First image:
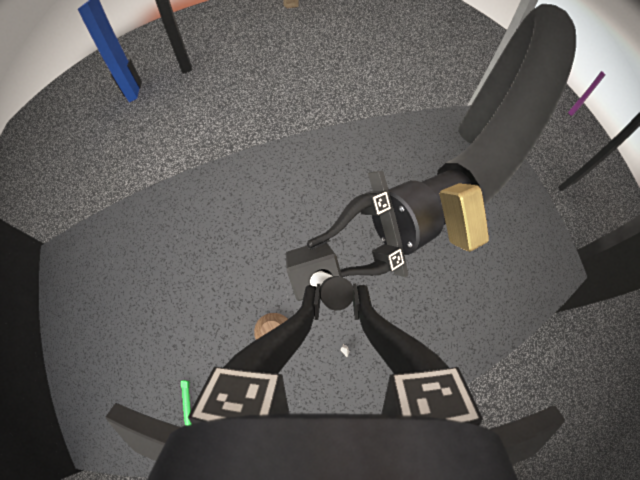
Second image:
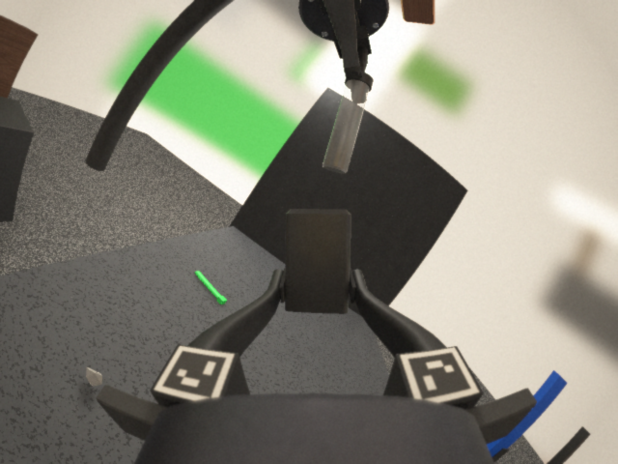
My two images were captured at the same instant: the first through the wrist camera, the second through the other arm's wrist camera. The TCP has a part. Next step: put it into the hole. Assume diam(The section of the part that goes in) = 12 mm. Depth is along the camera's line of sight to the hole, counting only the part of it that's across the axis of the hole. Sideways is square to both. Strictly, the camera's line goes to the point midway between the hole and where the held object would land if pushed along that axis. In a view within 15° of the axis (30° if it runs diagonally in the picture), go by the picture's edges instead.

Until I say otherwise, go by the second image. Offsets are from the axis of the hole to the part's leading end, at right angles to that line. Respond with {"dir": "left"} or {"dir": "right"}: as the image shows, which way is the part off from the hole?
{"dir": "right"}

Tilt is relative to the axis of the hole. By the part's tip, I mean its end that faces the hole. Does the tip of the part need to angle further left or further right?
Further right

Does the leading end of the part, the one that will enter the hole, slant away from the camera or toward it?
away

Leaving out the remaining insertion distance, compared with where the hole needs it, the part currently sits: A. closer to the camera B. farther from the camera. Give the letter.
B
